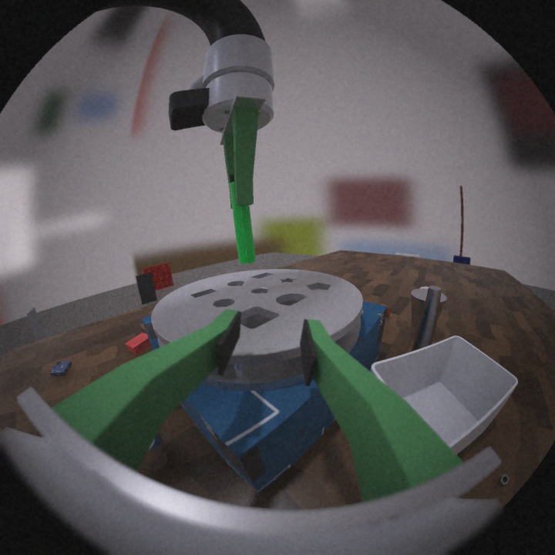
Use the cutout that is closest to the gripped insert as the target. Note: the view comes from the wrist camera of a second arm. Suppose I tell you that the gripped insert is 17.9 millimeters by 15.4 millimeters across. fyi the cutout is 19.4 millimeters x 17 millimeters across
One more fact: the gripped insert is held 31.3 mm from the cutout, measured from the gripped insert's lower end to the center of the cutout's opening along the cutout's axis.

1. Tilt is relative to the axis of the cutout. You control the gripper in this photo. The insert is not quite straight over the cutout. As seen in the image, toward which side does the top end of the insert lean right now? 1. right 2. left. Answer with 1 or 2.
2

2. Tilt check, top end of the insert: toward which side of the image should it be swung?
Right

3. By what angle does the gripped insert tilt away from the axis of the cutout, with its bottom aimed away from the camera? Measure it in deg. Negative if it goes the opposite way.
1

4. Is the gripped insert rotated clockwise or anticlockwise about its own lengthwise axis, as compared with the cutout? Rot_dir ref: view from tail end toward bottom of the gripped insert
clockwise

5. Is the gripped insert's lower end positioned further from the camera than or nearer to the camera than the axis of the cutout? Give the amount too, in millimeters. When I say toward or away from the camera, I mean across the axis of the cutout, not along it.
Unclear from this view: somewhere between 11 mm nearer and 3 mm further. A closer look or another angle would help.

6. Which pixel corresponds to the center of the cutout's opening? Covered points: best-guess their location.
[259, 290]

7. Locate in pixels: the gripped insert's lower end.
[247, 261]

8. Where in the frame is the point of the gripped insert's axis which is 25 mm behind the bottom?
[244, 234]

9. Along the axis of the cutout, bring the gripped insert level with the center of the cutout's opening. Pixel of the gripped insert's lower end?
[250, 293]

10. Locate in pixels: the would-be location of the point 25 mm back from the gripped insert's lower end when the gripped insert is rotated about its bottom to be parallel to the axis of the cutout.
[245, 234]
